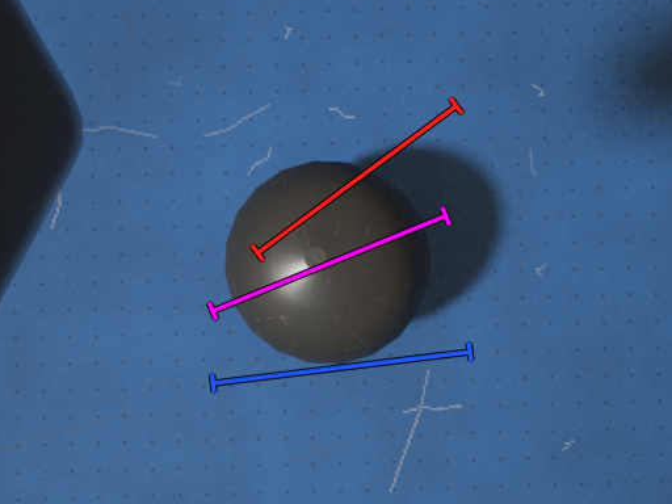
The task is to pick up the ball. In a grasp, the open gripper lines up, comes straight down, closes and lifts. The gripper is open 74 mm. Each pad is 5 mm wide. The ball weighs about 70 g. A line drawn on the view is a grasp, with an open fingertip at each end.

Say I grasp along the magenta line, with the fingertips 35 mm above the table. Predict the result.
It's held firmly, and lifts cleanly.
